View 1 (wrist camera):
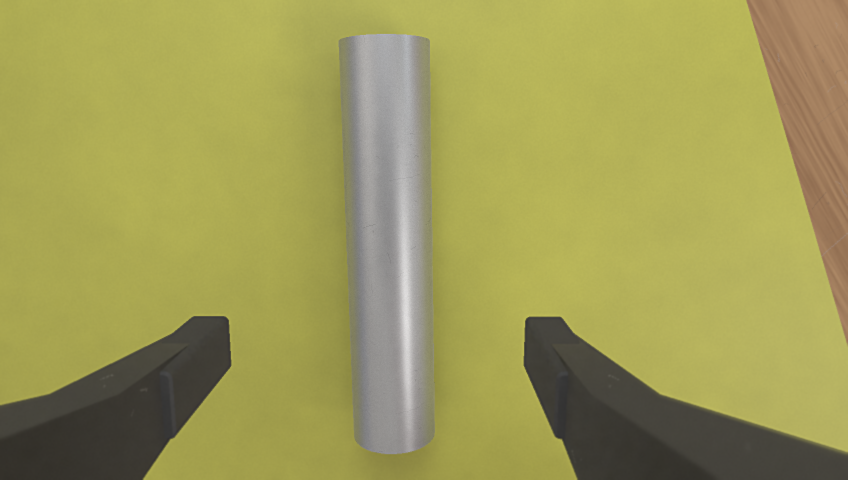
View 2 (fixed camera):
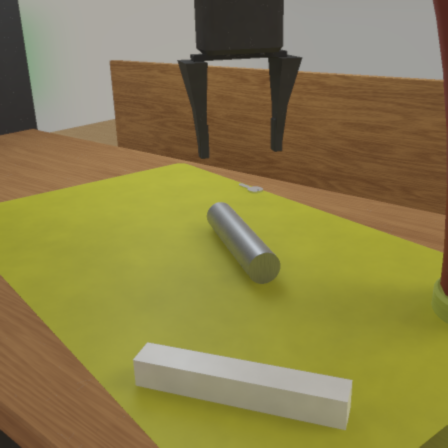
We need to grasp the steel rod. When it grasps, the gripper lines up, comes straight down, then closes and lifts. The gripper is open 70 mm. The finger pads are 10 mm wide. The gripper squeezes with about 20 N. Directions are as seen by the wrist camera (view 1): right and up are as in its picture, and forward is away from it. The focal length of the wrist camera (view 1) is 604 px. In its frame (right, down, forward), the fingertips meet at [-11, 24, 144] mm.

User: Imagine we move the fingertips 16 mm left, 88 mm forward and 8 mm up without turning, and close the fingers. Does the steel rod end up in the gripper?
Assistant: No

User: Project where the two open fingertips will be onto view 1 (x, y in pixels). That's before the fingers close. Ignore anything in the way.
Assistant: [262, 281] and [444, 282]

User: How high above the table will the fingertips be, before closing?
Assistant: 27 mm

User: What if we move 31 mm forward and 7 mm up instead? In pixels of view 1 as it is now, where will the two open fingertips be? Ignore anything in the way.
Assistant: [264, 300] and [506, 301]

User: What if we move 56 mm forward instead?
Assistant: [284, 313] and [496, 314]

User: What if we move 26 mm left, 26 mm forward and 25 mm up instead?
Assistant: [170, 237] and [418, 238]

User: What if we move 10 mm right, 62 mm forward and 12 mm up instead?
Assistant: [319, 277] and [524, 278]

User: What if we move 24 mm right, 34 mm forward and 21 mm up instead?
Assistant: [348, 250] and [585, 251]

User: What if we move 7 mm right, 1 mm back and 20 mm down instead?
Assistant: [260, 429] and [555, 429]
